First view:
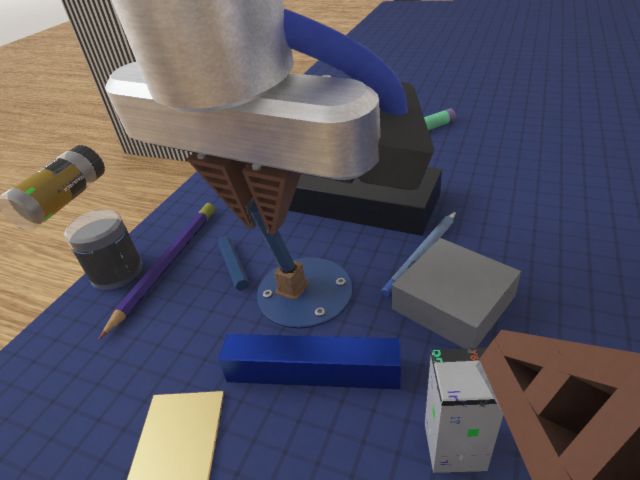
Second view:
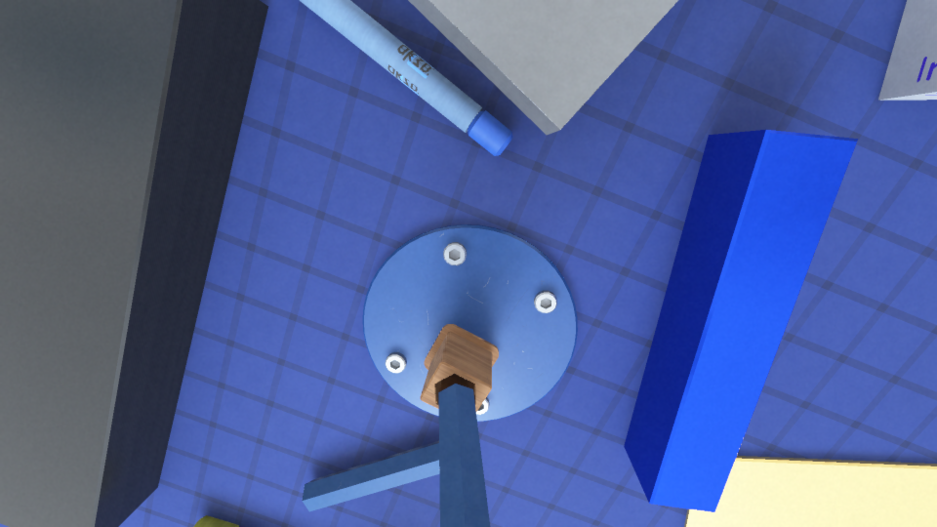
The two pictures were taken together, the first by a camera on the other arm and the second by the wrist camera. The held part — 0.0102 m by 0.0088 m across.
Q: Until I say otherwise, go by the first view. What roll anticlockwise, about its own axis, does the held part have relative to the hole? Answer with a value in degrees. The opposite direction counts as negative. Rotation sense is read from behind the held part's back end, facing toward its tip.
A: 0

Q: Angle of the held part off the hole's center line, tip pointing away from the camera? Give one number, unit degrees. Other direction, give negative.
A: 7

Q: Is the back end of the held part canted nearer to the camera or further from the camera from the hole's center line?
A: Nearer

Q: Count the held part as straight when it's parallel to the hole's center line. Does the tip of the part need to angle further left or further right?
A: Further left

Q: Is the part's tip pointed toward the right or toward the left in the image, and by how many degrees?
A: Toward the right, 11°

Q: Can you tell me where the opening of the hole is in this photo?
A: [288, 267]

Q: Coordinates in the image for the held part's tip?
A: [287, 266]

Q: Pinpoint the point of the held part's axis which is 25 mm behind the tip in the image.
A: [274, 241]

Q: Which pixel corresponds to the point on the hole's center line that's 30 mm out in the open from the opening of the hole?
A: [281, 231]

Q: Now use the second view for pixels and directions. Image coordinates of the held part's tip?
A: [456, 397]

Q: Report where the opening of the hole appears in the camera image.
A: [455, 394]

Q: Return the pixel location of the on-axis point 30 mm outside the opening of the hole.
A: [438, 495]

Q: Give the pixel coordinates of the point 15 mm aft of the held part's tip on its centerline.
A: [460, 449]

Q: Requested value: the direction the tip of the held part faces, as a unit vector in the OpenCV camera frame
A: [-0.08, -0.44, 0.90]

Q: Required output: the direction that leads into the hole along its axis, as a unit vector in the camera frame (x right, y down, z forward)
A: [0.07, -0.28, 0.96]

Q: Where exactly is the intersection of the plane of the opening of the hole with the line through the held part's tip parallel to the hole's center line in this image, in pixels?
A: [456, 394]

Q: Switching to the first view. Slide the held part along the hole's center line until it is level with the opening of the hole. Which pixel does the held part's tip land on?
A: [288, 268]

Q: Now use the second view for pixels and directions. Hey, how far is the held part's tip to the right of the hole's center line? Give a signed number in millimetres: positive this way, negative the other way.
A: 0
